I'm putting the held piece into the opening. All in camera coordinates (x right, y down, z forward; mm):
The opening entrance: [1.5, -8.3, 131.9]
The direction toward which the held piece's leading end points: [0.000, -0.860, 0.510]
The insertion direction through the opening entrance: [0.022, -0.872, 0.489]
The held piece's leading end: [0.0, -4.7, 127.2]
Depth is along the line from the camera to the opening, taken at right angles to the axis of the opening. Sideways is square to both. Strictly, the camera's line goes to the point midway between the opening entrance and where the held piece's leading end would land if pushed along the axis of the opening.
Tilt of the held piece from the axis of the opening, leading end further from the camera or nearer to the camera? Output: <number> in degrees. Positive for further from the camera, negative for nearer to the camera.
1
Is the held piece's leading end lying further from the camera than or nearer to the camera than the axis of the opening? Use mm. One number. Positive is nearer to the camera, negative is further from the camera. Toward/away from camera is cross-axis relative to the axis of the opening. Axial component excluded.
2.3
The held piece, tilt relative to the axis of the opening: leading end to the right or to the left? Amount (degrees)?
1 degree left
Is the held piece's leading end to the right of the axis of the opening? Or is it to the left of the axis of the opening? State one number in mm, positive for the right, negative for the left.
-1.4
